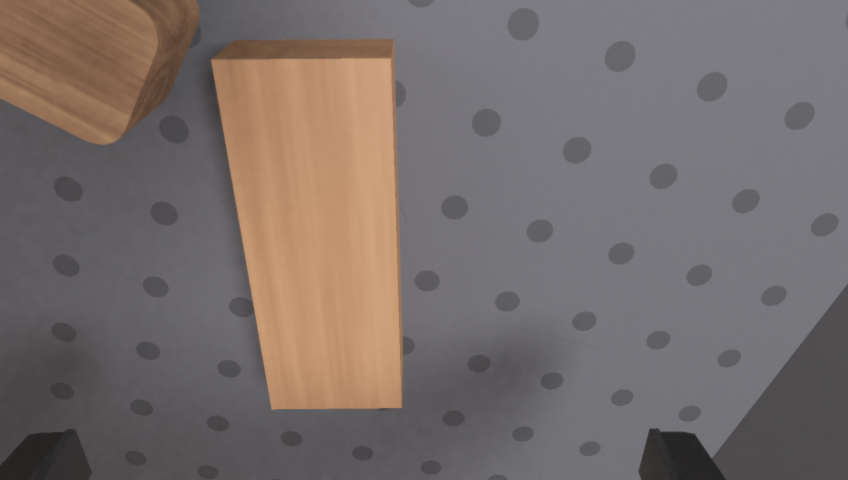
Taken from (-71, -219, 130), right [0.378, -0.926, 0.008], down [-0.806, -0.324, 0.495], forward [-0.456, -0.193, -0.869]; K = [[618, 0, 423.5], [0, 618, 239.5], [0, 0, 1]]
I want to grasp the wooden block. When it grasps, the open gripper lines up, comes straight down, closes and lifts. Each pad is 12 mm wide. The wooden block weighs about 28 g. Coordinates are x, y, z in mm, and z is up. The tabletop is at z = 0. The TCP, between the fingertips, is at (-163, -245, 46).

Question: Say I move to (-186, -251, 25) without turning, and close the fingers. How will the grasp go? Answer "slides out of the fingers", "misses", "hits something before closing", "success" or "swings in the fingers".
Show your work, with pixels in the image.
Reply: Open fingertips: (138, 451) and (584, 450)
Their height above the table: 25 mm
Way in: clear.
Between the pads: nothing. They close 8 mm short of it.
Answer: misses
